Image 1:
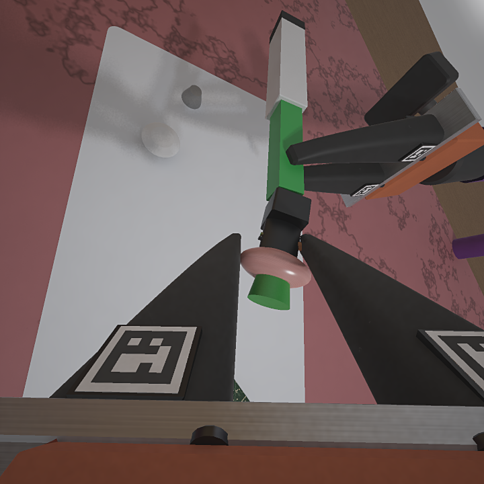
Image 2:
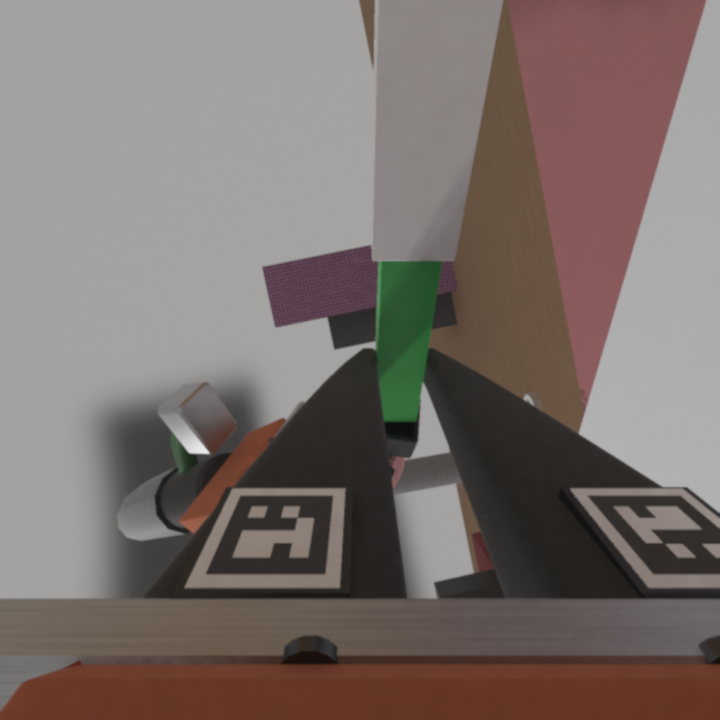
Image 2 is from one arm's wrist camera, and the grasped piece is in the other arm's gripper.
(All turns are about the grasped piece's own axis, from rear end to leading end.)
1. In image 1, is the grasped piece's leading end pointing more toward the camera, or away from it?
away
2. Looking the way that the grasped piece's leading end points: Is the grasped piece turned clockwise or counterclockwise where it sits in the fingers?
clockwise
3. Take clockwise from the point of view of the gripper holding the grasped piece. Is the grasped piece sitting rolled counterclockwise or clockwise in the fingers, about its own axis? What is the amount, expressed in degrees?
15° clockwise
